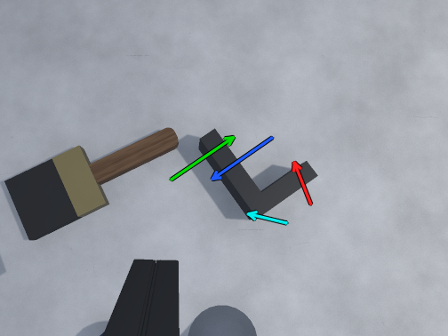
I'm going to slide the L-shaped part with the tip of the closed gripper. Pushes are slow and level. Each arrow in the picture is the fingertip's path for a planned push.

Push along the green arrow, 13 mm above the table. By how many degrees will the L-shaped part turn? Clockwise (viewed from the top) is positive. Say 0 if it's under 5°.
35
